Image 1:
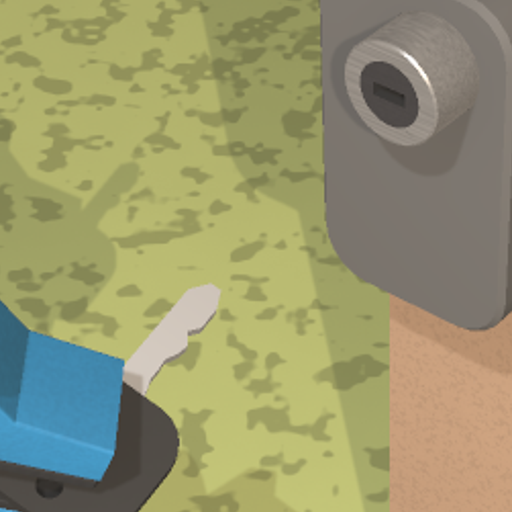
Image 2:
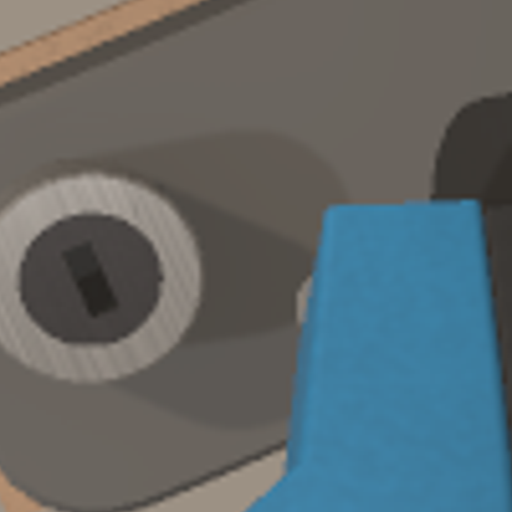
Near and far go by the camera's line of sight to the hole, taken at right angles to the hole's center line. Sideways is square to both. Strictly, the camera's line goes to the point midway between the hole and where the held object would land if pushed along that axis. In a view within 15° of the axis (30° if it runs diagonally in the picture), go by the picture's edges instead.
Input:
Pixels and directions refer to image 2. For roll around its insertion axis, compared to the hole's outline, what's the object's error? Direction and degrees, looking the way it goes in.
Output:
Clockwise 24°
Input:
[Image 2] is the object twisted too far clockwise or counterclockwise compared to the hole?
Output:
clockwise
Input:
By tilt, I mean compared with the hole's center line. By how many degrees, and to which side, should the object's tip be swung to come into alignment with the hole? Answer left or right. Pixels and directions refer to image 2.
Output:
14 degrees, right
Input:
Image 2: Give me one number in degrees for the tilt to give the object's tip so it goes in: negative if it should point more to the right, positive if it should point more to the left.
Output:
-14°
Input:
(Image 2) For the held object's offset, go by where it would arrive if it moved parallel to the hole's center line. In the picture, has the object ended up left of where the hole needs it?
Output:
No
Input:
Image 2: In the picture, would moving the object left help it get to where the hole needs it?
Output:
Yes
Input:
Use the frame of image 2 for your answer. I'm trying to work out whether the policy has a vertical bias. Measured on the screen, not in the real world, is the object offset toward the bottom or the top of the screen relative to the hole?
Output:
Top
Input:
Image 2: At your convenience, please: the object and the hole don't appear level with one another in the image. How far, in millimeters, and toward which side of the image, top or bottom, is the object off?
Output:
Toward the top, 5.1 mm
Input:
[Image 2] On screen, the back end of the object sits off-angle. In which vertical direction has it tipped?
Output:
Up
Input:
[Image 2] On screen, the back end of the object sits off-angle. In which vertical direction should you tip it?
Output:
Down
